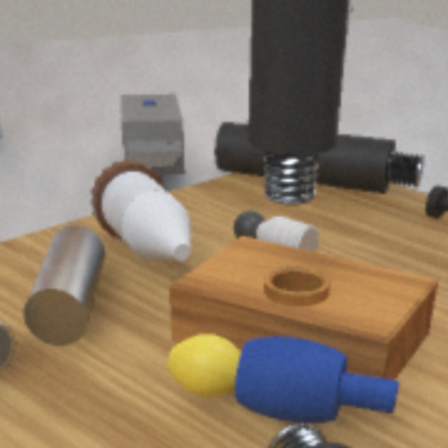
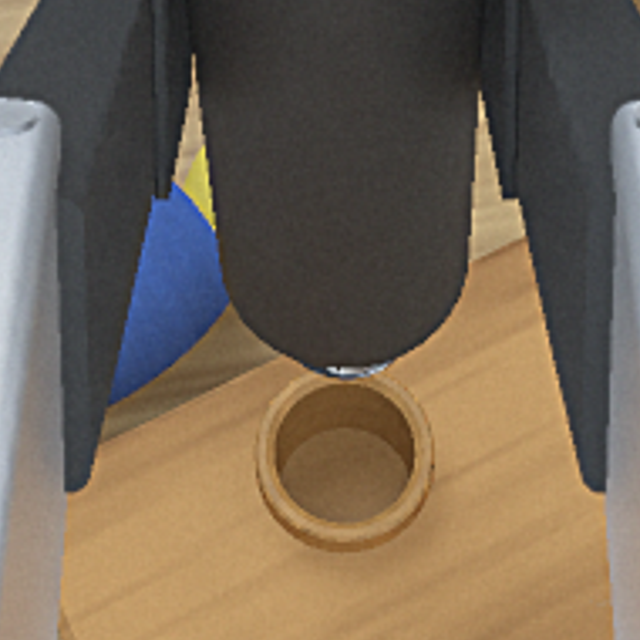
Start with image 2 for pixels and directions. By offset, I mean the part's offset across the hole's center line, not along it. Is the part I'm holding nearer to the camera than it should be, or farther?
It's farther than it should be.
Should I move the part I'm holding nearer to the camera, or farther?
I should move it nearer.
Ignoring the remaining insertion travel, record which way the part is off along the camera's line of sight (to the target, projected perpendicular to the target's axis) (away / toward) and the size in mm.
Away, 4.8 mm
